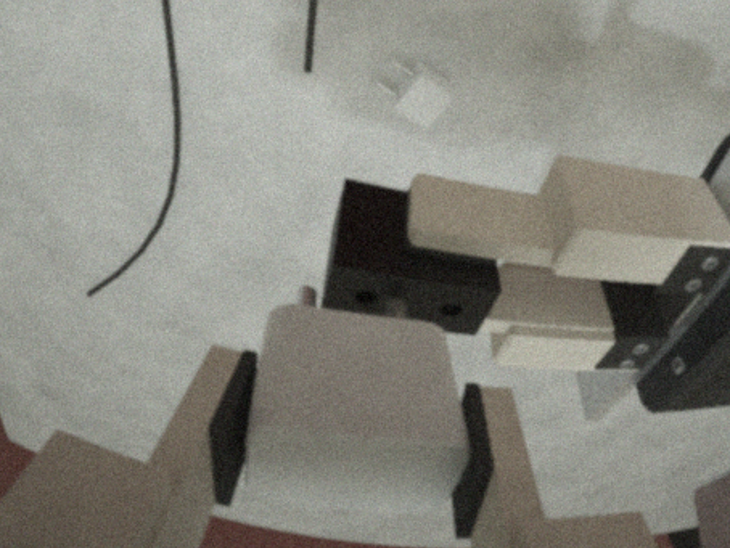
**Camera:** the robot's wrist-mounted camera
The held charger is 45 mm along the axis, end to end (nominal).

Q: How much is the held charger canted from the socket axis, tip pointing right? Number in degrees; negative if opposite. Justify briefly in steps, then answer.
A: Tip at x=351, y=298
30 mm back along its center line: x=352, y=406
If it were straight, that would be at x=341, y=422
The difference has a component of 11.9 px right
At about 5.78 px/mm, that's 11.9 / 5.78 = 2.1 mm
Its tail end leans asin(2.1 / 30) = 4° that way, so its tip points left
Final answer: -4
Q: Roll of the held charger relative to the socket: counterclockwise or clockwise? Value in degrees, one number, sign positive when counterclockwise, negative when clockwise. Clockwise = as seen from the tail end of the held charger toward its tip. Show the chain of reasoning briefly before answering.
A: Across its tip, its midline runs from x=297, y=289 to x=405, y=305
Matched to the socket, that would run from x=297, y=288 to x=405, y=306
So it's rolled about 2° counterclockwise
Final answer: 2
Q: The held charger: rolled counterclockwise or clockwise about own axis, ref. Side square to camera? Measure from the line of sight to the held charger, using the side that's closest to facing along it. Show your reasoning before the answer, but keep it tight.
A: Across its tip, its midline runs from x=297, y=289 to x=405, y=305
Square to the camera, that would run from x=297, y=296 to x=406, y=299
So it's rolled about 9° clockwise
Final answer: Clockwise
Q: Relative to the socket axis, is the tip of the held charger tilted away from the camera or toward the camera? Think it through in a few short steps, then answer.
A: If it were straight, the held charger would be seen about 53° from end-on
It's seen about 41° from end-on
Its tail end leans 53 - 41 = 12° toward the camera, so its tip points away from the camera
Final answer: Away
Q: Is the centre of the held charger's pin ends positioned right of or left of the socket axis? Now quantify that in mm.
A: Left, 12.3 mm
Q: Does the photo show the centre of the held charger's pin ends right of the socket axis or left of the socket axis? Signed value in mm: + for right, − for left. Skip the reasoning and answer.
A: -12.3
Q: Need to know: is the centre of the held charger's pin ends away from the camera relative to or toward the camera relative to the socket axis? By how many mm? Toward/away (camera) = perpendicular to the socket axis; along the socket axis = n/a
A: Toward, 4.0 mm
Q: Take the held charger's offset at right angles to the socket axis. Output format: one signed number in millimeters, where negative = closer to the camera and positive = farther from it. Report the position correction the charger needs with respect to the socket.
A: 4.0
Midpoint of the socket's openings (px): x=408, y=305
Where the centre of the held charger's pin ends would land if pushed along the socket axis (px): x=352, y=291
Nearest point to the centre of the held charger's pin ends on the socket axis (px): x=408, y=313
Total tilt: 12°
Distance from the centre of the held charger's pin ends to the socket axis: 13.0 mm
